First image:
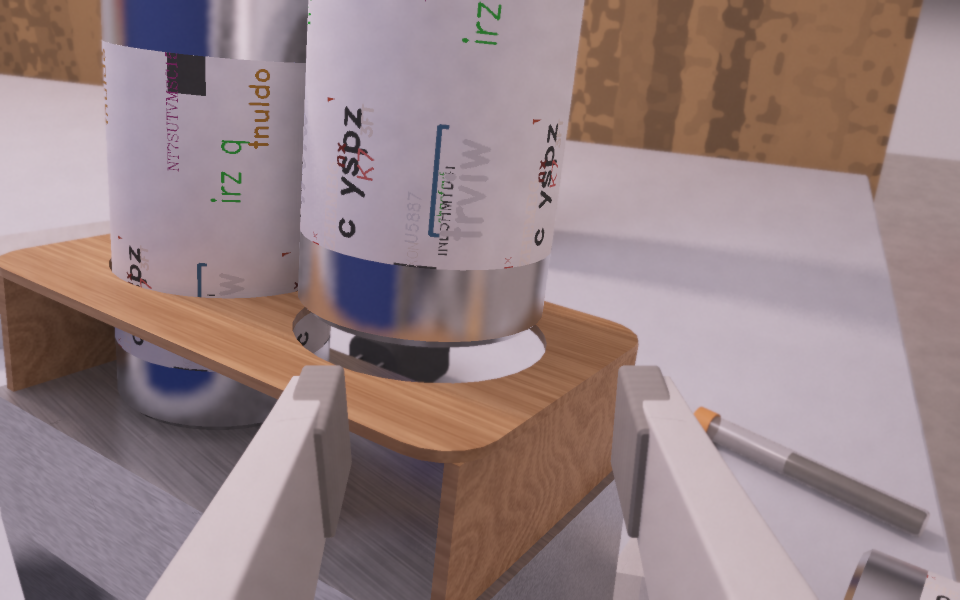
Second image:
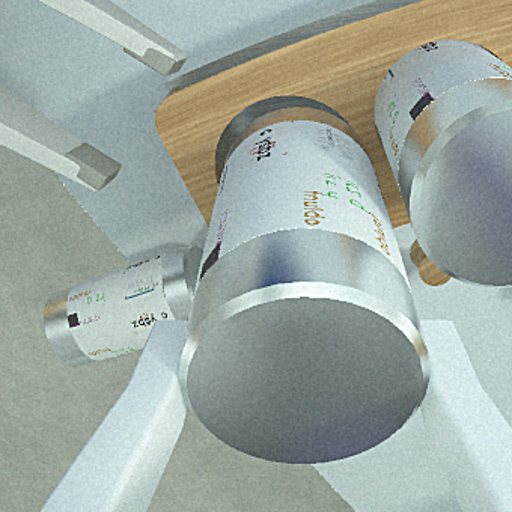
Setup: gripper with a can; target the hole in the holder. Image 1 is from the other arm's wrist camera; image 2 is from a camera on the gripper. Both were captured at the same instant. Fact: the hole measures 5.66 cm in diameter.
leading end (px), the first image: (421, 305)
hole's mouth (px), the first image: (421, 328)
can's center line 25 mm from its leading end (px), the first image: (430, 197)
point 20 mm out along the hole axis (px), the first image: (428, 243)
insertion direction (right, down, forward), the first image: [-0.10, 0.94, 0.33]
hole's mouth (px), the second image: (288, 166)
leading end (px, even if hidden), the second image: (298, 175)
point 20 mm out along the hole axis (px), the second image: (287, 188)
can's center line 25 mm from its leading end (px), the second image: (299, 205)
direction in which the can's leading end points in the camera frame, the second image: [-0.02, -0.64, 0.77]
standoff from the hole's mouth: 4.1 mm
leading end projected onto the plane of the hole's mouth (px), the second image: (298, 171)
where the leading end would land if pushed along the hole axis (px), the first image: (419, 322)

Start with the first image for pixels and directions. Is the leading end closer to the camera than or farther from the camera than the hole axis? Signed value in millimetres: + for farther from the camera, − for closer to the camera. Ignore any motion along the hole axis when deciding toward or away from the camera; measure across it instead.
4.0

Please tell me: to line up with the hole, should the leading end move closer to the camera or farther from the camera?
closer

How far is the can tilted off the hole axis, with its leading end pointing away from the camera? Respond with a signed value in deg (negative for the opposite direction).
-1
